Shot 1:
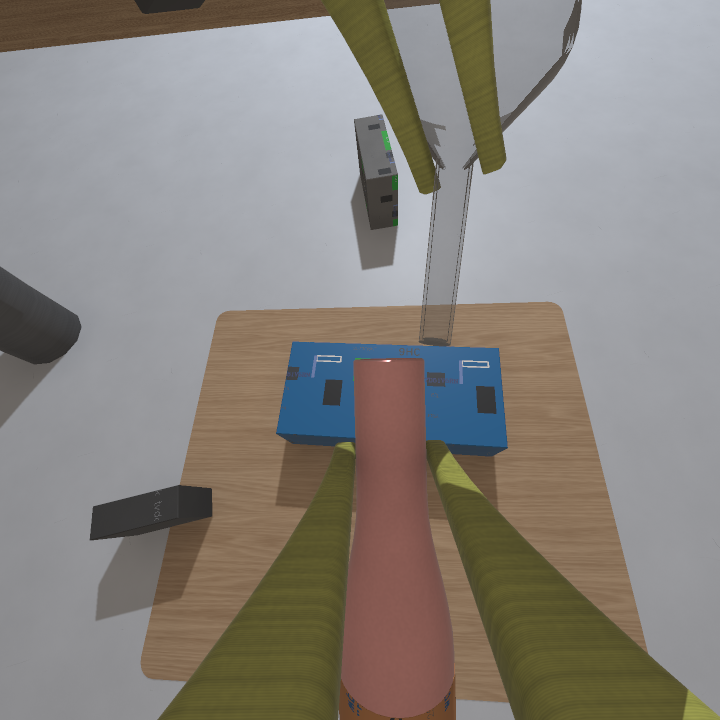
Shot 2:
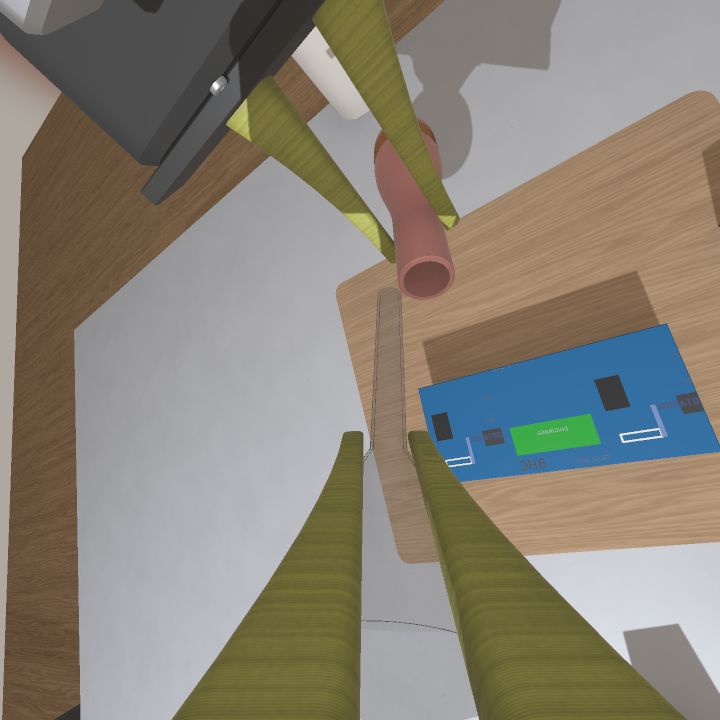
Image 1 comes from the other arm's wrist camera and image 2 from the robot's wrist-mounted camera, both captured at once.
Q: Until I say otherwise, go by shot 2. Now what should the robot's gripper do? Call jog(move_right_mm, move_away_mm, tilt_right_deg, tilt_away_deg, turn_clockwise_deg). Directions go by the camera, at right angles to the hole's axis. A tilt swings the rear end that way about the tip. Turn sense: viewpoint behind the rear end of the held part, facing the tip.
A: jog(12.2, -0.4, 4, -11, 0)
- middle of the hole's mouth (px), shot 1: (388, 359)
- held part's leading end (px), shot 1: (434, 343)
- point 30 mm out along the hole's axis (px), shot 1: (385, 242)
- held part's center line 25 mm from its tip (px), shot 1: (445, 245)
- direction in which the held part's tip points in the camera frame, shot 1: [-0.13, 0.98, -0.12]
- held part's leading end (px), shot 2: (389, 294)
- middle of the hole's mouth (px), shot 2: (426, 280)
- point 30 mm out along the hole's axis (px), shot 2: (439, 355)
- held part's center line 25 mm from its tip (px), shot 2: (388, 366)
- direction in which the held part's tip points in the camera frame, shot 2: [0.04, -0.90, 0.44]
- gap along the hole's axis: 3.7 mm
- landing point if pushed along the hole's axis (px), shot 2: (388, 286)
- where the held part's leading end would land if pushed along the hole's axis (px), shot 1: (434, 358)
